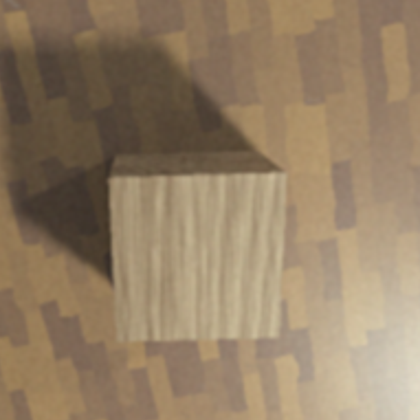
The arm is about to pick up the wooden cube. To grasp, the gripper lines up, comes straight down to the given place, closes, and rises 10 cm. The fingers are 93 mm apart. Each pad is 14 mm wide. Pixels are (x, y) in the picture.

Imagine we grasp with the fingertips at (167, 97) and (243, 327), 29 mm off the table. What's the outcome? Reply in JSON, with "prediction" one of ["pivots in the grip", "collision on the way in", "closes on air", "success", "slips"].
{"prediction": "success"}
